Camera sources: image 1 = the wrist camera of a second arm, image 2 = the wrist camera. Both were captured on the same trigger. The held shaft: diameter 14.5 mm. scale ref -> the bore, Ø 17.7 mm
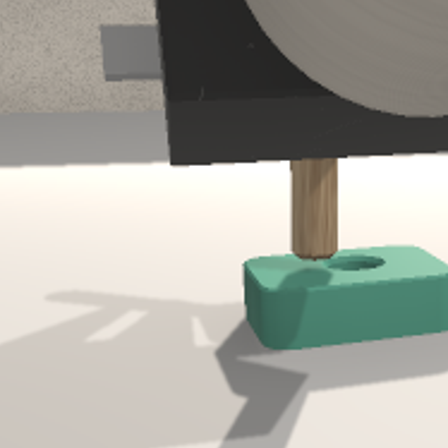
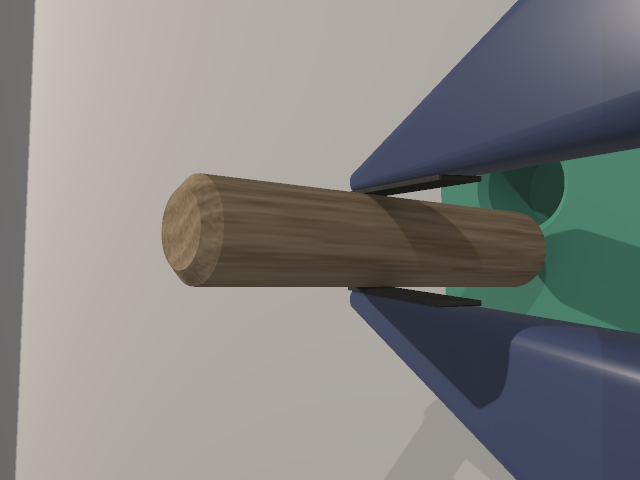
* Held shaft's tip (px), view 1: (314, 256)
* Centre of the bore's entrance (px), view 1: (353, 262)
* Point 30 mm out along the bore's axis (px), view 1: (351, 171)
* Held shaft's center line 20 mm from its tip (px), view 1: (314, 195)
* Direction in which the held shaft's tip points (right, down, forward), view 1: [-0.03, 0.97, 0.25]
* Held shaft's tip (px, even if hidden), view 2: (518, 249)
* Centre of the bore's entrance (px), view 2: (519, 185)
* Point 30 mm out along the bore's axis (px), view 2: (418, 173)
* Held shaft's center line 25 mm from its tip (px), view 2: (433, 244)
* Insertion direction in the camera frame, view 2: [0.78, 0.01, 0.63]
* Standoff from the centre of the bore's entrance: 3 mm
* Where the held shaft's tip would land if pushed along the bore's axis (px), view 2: (528, 250)
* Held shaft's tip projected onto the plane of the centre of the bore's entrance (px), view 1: (315, 266)

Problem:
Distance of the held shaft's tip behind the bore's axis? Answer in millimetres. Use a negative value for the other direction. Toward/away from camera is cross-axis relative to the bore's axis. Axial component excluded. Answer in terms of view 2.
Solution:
-3

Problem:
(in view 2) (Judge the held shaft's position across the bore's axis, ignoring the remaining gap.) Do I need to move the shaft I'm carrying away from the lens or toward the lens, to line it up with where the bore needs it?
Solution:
I need to move it away from the lens.

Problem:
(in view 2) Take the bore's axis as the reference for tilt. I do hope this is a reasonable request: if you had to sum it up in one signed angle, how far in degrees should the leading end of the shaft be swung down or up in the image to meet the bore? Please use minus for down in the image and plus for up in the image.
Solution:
+1.8°

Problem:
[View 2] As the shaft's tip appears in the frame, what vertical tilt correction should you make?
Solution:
Tip tilted up
